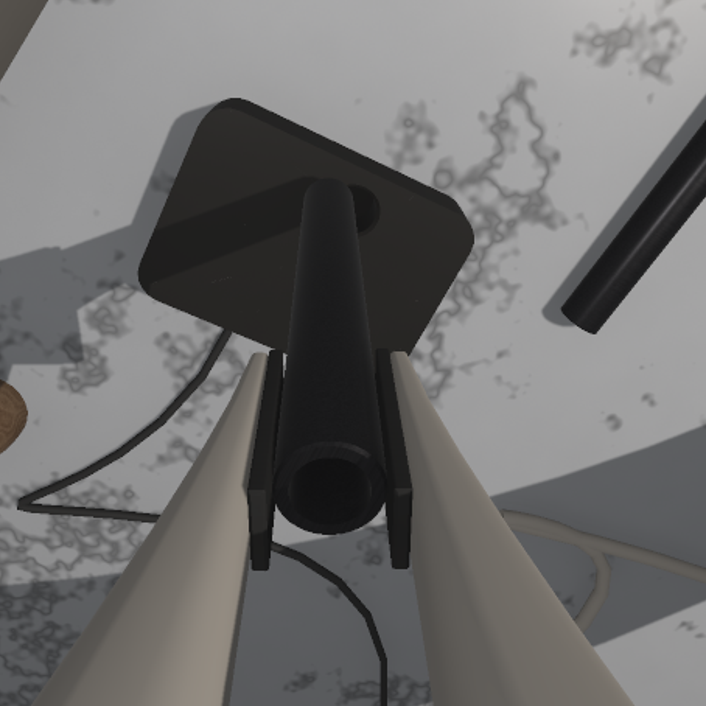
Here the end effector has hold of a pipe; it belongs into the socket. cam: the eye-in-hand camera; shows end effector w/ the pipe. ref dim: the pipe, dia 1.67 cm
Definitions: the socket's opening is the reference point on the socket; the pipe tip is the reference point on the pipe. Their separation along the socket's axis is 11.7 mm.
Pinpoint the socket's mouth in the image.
[351, 211]
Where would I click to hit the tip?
[328, 201]
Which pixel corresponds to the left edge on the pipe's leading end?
[303, 203]
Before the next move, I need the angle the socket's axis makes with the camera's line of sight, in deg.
19°
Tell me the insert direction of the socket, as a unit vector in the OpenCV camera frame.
[-0.02, -0.33, 0.95]
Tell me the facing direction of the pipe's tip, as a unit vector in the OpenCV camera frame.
[-0.02, -0.33, 0.95]
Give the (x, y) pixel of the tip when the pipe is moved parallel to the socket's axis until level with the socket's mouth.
[328, 191]
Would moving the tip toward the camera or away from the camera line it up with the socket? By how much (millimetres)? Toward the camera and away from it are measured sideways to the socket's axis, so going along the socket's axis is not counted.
away, 8.0 mm
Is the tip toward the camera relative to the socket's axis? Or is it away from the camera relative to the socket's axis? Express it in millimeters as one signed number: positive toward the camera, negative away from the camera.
8.0
